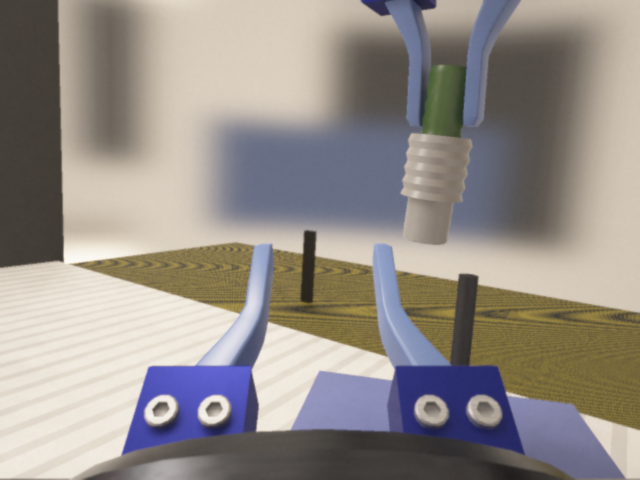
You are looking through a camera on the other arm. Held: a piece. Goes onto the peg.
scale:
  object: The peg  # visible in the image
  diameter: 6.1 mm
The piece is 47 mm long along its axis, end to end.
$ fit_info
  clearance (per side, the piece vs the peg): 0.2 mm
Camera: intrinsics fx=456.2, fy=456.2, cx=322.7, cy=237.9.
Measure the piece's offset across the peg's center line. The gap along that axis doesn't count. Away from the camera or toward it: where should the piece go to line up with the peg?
Away from it
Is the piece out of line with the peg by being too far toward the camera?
Yes
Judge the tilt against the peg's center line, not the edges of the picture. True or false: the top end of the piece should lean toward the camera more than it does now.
False
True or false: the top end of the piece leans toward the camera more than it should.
True
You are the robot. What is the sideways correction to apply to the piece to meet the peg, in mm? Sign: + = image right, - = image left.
+14 mm
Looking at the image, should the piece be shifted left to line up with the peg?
No
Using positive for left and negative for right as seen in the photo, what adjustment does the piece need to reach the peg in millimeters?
-14 mm
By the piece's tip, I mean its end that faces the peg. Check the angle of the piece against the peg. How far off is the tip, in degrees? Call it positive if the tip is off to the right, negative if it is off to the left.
-4°
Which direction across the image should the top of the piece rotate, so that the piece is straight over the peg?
Left
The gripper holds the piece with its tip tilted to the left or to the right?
The tip is tilted to the left.
